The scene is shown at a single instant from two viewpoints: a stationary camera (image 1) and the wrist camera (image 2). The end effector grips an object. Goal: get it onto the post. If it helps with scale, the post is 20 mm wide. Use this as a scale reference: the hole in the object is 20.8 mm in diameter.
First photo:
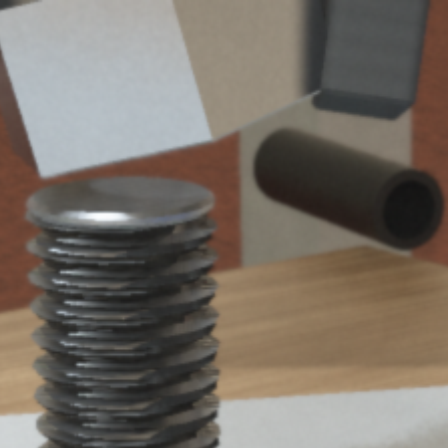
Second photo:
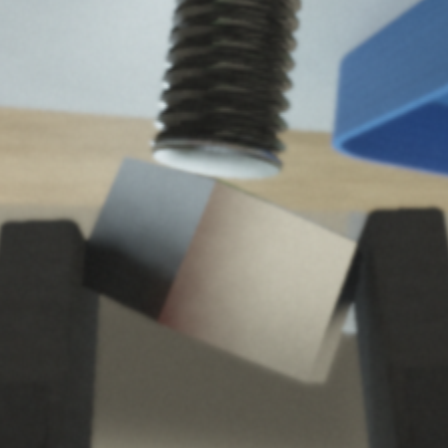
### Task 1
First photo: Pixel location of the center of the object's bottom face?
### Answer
(174, 119)

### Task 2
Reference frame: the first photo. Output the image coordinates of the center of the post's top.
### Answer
(121, 194)

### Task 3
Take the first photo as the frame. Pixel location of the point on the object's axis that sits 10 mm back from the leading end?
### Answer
(147, 25)

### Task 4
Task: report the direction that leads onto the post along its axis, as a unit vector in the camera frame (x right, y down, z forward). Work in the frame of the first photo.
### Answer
[0.01, 0.94, 0.33]

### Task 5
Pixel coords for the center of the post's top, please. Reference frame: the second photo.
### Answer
(216, 164)

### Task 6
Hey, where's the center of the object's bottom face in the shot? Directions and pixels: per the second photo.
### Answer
(249, 211)

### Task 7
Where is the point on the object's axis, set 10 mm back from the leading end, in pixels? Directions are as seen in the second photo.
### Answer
(221, 281)

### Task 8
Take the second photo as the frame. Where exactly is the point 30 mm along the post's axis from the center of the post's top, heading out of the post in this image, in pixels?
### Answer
(187, 383)

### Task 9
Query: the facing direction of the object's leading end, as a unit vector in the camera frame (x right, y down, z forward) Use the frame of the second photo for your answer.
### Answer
[0.37, -0.90, 0.24]

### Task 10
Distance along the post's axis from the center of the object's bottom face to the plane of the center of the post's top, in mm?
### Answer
6.8 mm

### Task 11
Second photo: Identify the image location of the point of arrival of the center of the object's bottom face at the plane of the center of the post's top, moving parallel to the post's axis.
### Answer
(255, 162)

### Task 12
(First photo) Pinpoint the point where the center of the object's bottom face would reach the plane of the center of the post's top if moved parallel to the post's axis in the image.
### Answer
(176, 184)

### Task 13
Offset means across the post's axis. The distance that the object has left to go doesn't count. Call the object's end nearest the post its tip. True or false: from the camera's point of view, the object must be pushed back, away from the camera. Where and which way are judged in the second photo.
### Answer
True

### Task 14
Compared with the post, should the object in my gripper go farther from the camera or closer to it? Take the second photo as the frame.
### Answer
It should go farther from the camera.

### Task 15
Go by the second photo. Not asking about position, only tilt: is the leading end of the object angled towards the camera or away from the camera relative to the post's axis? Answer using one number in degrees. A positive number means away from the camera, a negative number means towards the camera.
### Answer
-0.9
